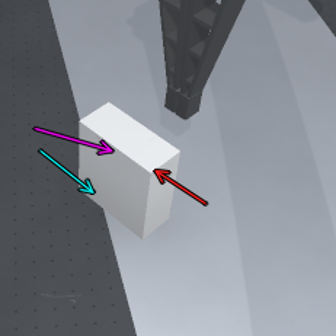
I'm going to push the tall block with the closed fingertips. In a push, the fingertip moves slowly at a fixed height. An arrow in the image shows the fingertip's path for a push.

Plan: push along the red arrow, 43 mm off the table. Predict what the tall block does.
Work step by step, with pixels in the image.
The push goes from (205, 203) to (155, 171).
In the image, it goes mostly left.
The center of mass is at (125, 171). Projected to the push's height, it's at (126, 156).
The push's line passes through the center of mass.
Pushing left, through the center of mass, slides it with almost no turn.
Answer: It slides along with almost no turn.
